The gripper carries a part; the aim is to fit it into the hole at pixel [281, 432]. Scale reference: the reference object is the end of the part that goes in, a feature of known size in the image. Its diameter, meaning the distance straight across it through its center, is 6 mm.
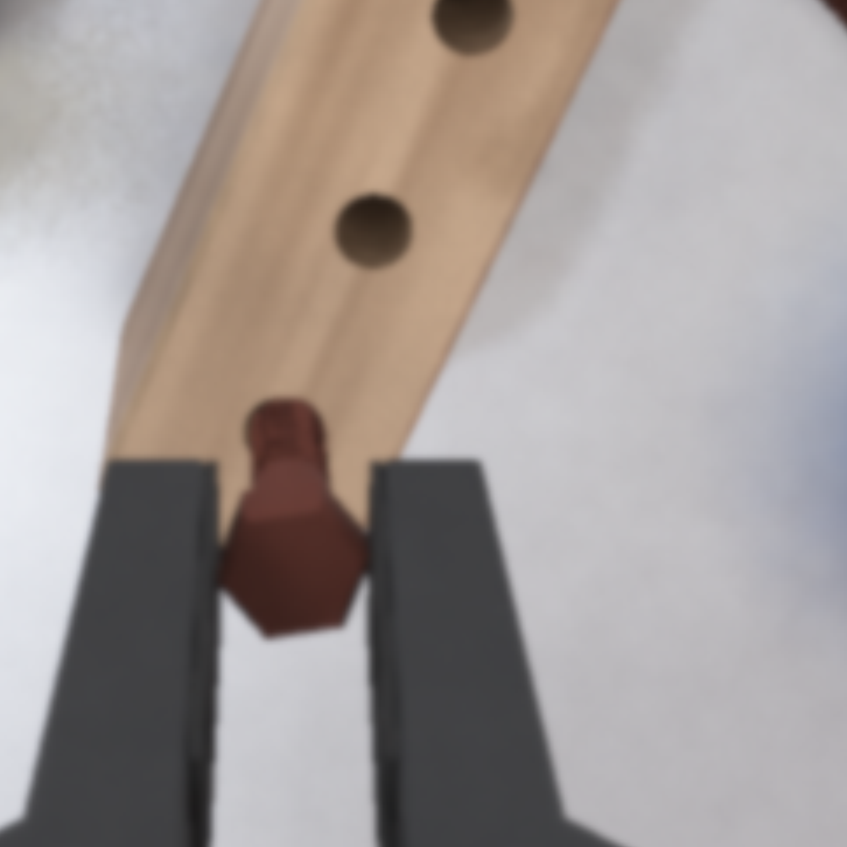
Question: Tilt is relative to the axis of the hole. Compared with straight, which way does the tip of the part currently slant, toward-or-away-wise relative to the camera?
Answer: Away from the camera

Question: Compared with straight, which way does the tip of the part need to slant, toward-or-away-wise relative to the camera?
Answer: Toward the camera

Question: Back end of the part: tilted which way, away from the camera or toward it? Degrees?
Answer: Toward the camera, 6.7°

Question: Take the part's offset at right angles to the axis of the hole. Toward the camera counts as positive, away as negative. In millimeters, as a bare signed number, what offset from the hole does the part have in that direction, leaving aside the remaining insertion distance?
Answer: 13

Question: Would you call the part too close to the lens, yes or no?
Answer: Yes

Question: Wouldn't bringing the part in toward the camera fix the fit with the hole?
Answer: No
